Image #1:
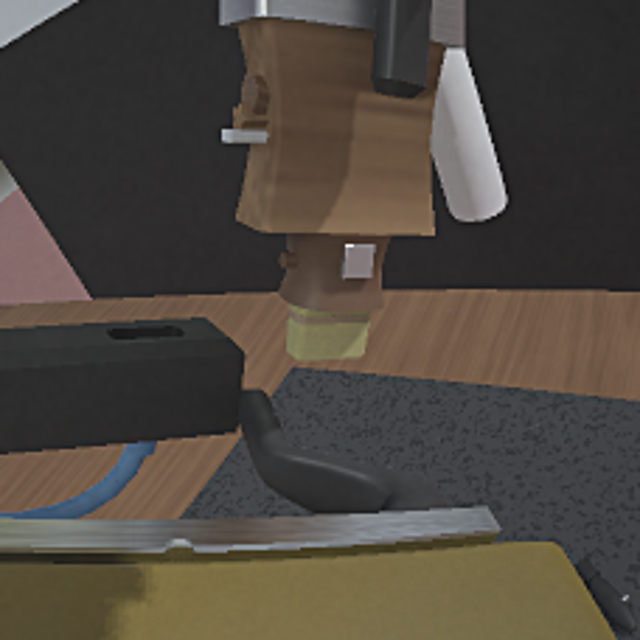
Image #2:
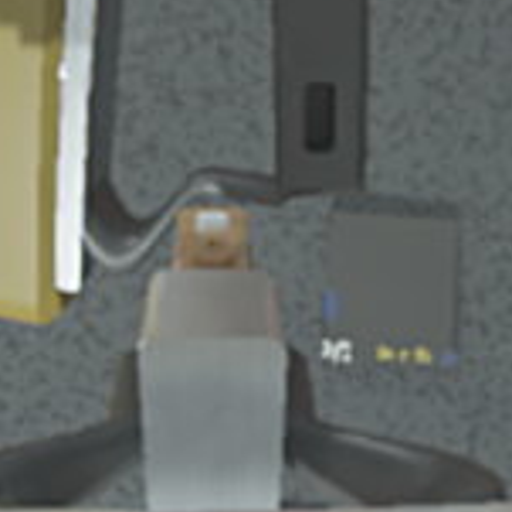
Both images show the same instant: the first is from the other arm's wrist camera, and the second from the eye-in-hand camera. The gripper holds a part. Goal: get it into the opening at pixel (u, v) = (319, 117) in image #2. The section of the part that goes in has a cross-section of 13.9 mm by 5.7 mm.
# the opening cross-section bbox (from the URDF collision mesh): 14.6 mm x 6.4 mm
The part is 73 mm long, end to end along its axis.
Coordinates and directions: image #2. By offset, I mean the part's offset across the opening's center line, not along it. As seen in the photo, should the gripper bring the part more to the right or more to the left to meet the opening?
It should bring it more to the right.
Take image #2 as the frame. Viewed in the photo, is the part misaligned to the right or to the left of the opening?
Left
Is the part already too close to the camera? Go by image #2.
No
